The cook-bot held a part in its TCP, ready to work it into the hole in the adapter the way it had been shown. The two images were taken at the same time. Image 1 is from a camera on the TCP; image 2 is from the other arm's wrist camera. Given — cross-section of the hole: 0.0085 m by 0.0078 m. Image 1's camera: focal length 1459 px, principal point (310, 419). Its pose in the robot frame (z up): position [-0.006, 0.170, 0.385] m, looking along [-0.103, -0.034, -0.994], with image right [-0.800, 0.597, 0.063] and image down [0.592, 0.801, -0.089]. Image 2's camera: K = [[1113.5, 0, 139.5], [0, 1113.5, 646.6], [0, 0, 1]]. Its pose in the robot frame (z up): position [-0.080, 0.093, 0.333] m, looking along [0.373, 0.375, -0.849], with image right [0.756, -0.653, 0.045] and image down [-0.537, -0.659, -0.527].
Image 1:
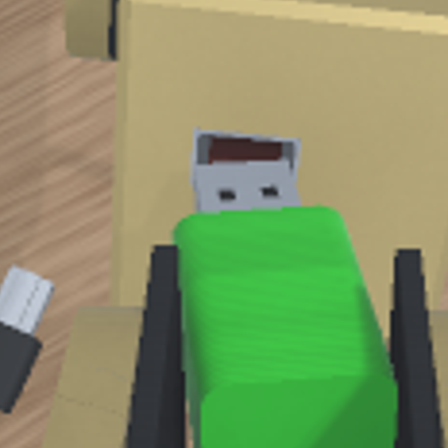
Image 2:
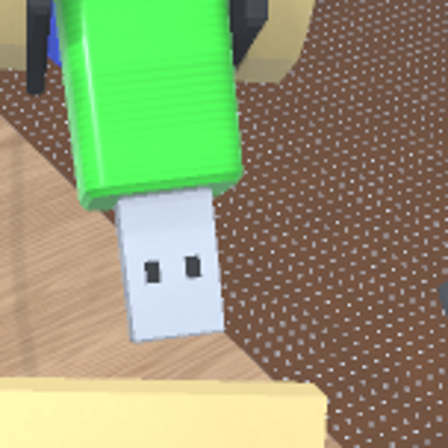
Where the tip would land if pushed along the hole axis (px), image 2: (173, 382)
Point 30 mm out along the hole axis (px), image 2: (180, 21)
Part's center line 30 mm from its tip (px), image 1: (290, 409)
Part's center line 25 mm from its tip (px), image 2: (141, 33)
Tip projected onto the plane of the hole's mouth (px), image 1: (242, 175)
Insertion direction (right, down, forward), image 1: [-0.01, -0.65, 0.76]
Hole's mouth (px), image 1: (243, 176)
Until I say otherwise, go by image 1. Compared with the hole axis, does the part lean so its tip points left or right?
Left
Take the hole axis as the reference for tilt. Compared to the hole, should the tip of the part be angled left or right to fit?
Right.
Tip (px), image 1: (240, 198)
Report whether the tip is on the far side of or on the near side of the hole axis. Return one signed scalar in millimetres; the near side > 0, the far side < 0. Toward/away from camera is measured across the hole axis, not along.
+0.1
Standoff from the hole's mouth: 3.9 mm
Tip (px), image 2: (174, 338)
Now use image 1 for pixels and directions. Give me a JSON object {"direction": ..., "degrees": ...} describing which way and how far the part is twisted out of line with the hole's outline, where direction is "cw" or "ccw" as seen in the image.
{"direction": "ccw", "degrees": 5.4}
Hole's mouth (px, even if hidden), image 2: (171, 382)
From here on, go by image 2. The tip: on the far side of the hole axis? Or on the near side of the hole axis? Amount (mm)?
Near side, 0.1 mm
